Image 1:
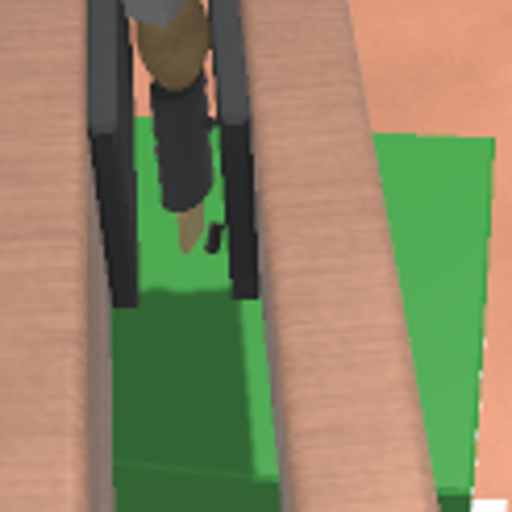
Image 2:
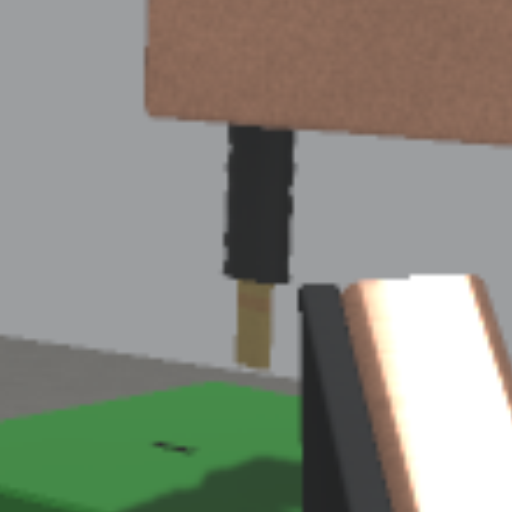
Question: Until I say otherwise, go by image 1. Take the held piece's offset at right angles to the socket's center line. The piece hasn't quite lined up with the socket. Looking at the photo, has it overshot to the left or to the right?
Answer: It has overshot to the left.
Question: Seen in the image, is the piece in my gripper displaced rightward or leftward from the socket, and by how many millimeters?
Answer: Leftward, 2.2 mm
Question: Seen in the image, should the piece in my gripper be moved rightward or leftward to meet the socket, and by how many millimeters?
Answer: Rightward, 2.2 mm
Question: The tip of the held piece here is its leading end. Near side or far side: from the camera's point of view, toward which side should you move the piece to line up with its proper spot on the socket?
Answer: Far side
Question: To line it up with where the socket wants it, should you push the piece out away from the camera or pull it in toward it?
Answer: Push out
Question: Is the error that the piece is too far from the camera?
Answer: No
